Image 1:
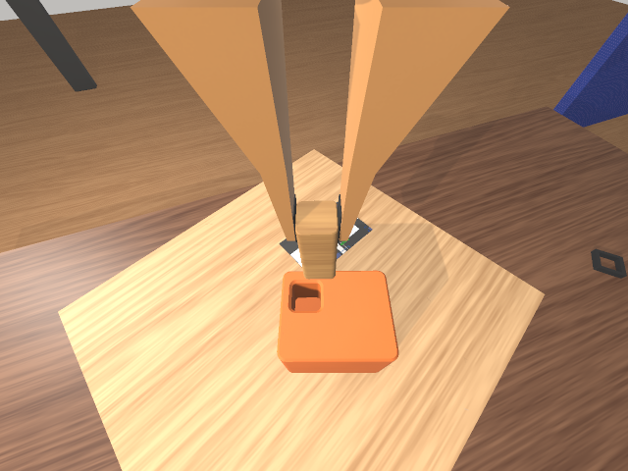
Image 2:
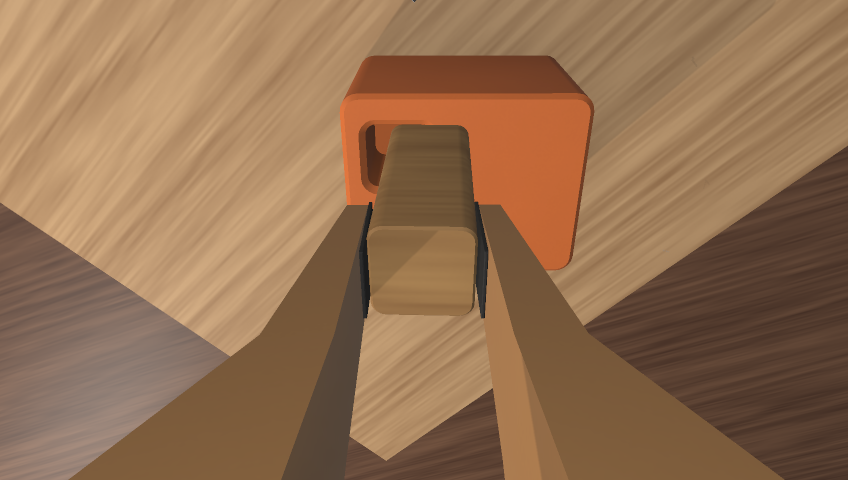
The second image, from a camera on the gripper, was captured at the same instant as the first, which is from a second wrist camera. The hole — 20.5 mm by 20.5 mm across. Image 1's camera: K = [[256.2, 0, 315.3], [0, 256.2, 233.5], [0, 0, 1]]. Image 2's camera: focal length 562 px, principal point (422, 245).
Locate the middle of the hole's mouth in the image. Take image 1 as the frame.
(306, 295)
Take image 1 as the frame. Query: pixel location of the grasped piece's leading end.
(319, 265)
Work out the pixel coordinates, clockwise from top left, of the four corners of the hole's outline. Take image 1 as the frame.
(292, 282), (320, 281), (320, 310), (290, 310)
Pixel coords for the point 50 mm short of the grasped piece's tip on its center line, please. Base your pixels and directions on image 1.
(316, 218)
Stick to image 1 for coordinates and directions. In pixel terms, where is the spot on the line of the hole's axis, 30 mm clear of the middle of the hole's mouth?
(303, 276)
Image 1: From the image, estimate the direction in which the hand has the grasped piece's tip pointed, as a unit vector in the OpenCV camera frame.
[0.04, 0.54, 0.84]
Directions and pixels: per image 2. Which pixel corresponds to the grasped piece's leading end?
(429, 160)
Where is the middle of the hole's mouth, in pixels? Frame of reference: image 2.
(399, 158)
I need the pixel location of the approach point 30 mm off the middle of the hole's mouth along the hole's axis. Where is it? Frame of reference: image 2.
(393, 200)
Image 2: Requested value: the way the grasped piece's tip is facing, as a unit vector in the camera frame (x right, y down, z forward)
[0.04, -0.53, 0.85]
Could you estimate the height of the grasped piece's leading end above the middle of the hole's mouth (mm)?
26.5 mm
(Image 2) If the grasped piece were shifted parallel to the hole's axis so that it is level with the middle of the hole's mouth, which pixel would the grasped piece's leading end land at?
(430, 127)
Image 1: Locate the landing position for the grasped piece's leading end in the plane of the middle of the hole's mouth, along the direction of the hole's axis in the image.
(319, 282)
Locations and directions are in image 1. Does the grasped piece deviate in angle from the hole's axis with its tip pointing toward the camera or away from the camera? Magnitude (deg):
away, 1.9°
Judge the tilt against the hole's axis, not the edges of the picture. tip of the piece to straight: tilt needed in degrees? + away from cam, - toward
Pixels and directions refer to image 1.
-1.9°
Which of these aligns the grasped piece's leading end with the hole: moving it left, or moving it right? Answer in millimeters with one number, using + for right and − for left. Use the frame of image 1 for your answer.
-10.1
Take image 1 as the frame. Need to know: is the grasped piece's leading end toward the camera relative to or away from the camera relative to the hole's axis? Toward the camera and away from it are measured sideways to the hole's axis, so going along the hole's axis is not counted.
away
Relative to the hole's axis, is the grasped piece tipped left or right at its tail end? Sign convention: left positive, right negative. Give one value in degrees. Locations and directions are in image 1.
1.4
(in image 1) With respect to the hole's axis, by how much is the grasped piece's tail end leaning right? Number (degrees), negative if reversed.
-1.4
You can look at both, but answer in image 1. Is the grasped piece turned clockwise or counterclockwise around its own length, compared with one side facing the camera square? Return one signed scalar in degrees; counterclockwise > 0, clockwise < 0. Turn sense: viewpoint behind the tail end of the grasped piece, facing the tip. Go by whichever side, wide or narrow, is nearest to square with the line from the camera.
-2.5
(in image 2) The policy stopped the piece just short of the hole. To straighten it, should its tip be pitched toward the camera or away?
Its tip should be pitched away from the camera.
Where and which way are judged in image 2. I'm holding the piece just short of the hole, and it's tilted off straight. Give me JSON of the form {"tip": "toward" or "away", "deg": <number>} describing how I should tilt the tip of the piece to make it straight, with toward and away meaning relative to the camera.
{"tip": "away", "deg": 2.1}
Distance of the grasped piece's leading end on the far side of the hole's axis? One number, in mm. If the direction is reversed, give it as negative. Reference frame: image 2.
-10.5
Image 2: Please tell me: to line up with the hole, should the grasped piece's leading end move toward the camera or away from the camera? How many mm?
away, 10.5 mm
